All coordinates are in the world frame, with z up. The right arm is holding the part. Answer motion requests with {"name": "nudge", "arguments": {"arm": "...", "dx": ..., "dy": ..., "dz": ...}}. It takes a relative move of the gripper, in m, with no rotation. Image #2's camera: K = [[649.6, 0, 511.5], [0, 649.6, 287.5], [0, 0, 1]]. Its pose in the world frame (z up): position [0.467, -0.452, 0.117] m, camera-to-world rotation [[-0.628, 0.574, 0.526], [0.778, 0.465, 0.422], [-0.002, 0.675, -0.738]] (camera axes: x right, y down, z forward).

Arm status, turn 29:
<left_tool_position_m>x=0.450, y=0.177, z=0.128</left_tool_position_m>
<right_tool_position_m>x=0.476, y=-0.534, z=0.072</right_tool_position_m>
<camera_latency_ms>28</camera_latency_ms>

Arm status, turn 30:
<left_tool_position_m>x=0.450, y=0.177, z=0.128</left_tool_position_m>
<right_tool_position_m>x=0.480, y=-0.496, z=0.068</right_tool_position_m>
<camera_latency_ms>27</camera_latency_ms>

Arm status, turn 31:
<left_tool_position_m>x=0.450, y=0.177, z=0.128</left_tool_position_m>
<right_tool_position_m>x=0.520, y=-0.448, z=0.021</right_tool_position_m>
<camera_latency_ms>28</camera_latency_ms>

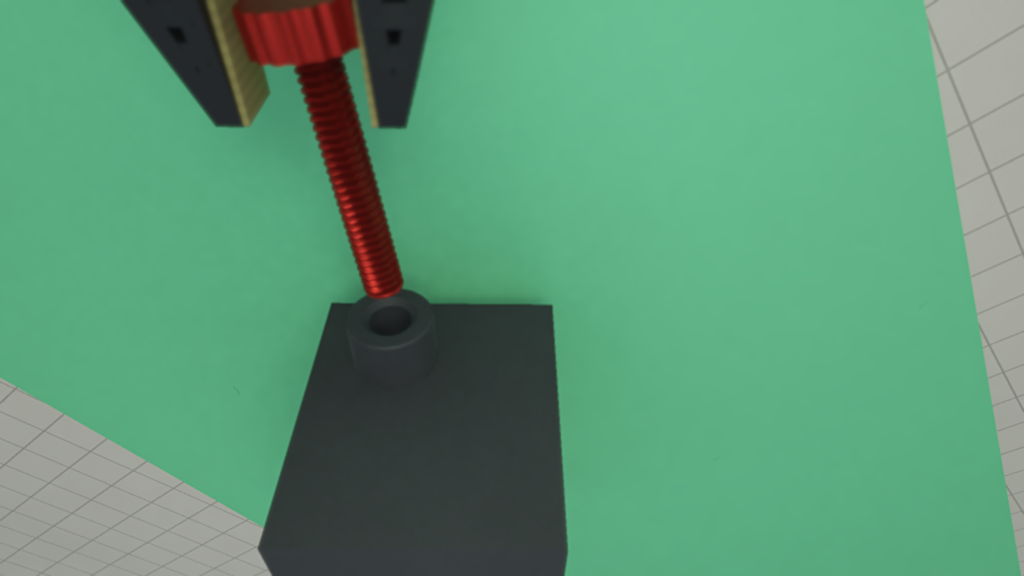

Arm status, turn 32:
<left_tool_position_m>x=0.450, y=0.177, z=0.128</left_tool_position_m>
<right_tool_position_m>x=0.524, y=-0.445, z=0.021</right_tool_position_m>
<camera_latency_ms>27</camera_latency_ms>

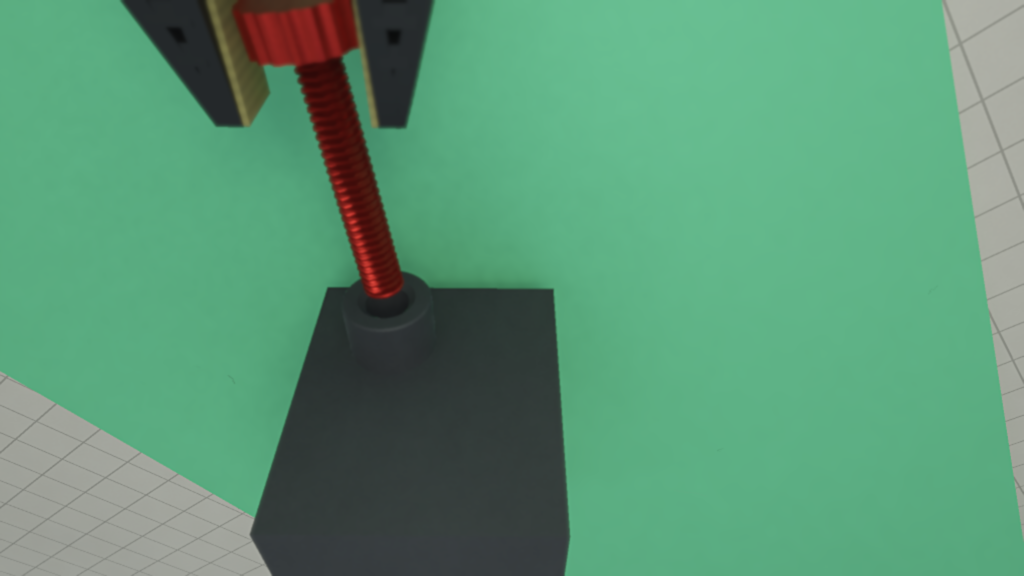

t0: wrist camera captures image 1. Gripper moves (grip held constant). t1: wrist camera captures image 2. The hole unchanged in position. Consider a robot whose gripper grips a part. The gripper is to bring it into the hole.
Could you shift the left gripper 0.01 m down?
{"name": "nudge", "arguments": {"arm": "left", "dx": 0.000, "dy": 0.000, "dz": -0.010}}
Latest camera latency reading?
27 ms
